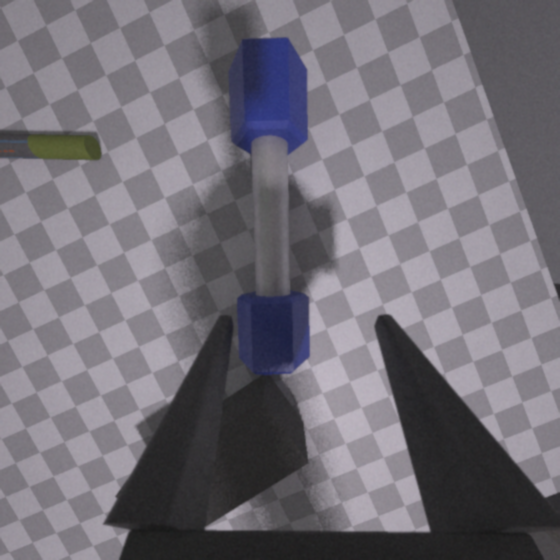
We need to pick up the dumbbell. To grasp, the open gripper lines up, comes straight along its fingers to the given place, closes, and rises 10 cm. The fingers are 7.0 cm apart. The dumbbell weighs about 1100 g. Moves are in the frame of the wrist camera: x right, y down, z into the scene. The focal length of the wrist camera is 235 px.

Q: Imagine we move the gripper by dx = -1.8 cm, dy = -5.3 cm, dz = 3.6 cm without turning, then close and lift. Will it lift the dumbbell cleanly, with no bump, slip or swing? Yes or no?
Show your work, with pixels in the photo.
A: Open fingertips: (216, 229) and (324, 228)
Their height above the table: 3.3 cm
Way in: clear.
The fingers overlap it by 0.5 cm from their tips.
They meet a corner or a slope.
That's too steep for friction to hold.
Answer: No
